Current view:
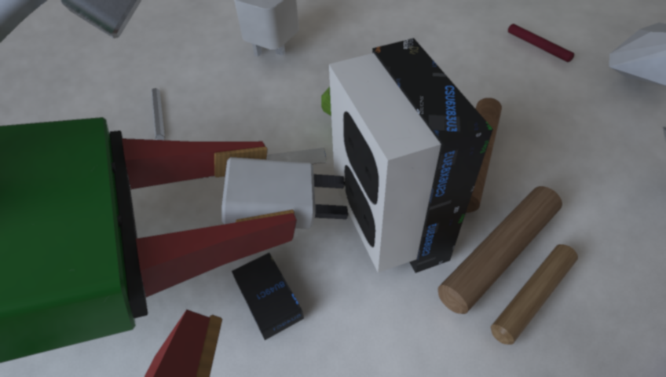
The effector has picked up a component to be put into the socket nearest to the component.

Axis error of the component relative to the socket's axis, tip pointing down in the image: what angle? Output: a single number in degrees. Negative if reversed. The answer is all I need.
20

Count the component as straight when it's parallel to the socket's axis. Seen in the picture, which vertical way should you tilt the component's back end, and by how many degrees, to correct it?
Down, 20°

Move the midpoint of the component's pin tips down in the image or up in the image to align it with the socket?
down

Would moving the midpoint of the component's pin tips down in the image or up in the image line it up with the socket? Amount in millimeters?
7.0 mm down

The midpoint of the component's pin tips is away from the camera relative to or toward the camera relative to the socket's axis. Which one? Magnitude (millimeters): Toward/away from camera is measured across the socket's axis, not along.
Unclear from this view: probably between 6.0 mm toward and 5.0 mm away. A closer look or another angle would help.

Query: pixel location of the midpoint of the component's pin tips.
(345, 197)

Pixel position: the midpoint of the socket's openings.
(358, 206)

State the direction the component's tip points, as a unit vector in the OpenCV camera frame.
[0.98, 0.06, 0.17]

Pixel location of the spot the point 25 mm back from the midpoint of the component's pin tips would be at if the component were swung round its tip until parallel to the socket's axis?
(302, 210)

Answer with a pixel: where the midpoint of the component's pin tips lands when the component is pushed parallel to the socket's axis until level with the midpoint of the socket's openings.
(354, 194)
